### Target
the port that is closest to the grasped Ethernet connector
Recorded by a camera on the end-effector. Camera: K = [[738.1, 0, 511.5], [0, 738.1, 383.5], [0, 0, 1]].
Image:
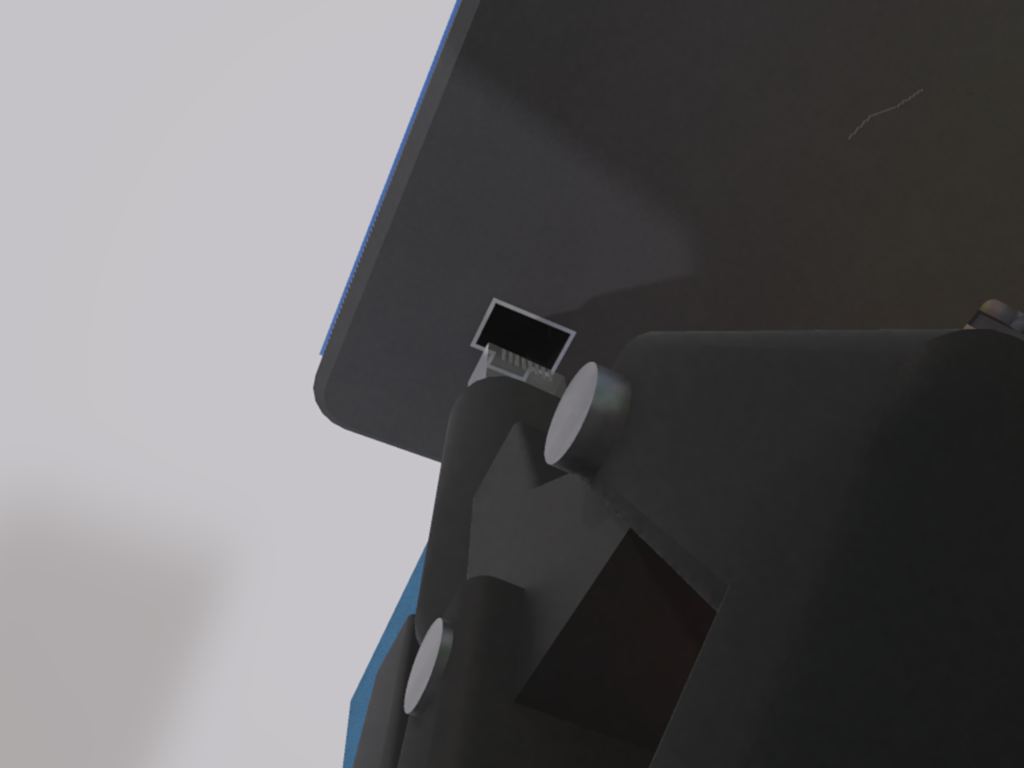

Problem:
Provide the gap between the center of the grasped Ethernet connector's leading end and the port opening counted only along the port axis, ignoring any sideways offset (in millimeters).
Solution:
5.8 mm
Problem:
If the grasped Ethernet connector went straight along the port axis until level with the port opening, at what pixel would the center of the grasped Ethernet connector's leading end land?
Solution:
[513, 359]
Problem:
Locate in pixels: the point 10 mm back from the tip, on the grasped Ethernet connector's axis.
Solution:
[516, 410]
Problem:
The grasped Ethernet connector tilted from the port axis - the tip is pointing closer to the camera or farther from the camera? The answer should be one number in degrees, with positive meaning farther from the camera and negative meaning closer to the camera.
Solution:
5
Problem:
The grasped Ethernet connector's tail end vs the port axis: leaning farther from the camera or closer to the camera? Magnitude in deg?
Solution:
closer, 5 degrees
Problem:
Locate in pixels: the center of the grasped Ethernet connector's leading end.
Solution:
[516, 378]
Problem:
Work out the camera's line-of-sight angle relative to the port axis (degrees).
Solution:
25 degrees
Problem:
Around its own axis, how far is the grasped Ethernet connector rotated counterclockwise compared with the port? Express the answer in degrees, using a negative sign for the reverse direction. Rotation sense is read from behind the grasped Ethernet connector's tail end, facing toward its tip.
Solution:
-1
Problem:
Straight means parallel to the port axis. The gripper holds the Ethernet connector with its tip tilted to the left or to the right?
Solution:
The tip is tilted to the right.
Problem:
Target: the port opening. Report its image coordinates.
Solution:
[523, 338]
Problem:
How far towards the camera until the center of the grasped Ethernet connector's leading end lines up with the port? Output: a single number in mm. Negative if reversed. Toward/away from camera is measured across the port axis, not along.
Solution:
3.1
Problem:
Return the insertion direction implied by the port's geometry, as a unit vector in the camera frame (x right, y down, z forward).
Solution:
[-0.06, -0.48, 0.88]
